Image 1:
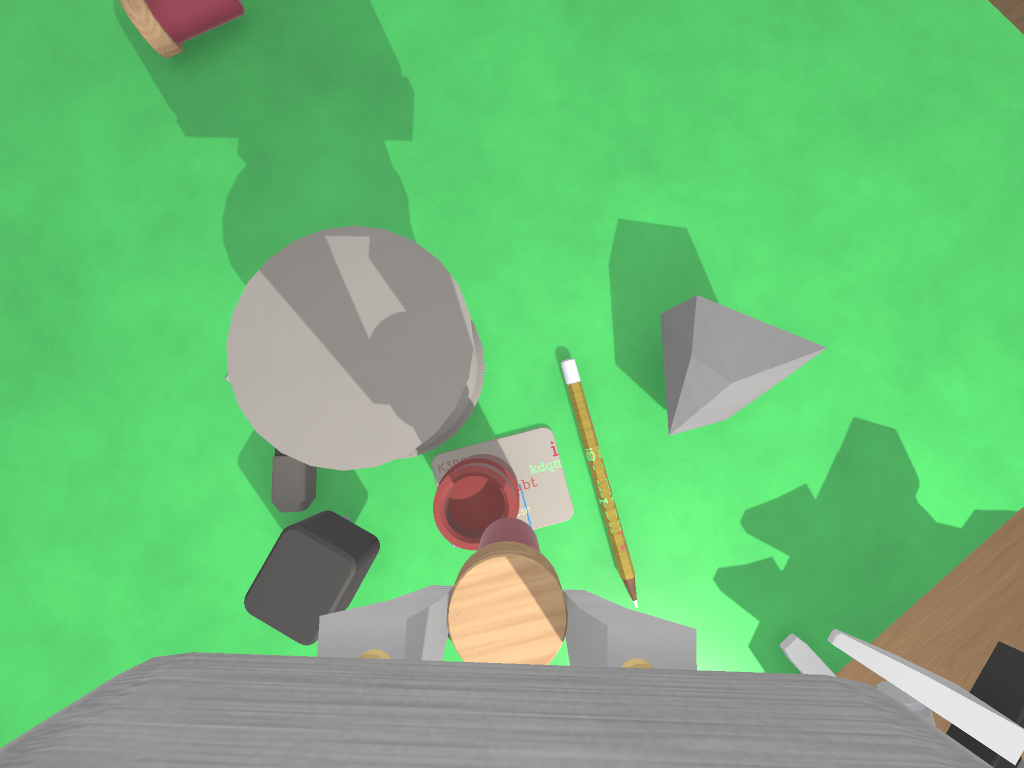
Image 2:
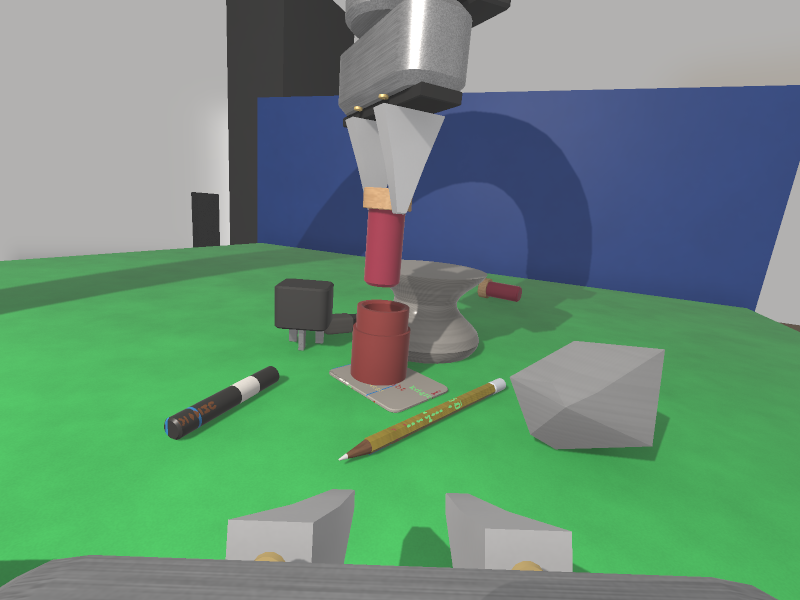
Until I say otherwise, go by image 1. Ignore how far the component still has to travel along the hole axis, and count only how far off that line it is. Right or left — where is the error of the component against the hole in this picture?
Right
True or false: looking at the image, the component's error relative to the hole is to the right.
True
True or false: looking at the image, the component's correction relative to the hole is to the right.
False
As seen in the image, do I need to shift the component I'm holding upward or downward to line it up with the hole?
upward
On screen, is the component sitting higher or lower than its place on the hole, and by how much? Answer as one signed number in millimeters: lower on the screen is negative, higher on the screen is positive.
-10.6 mm
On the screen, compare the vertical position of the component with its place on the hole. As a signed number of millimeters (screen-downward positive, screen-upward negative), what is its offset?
+10.6 mm
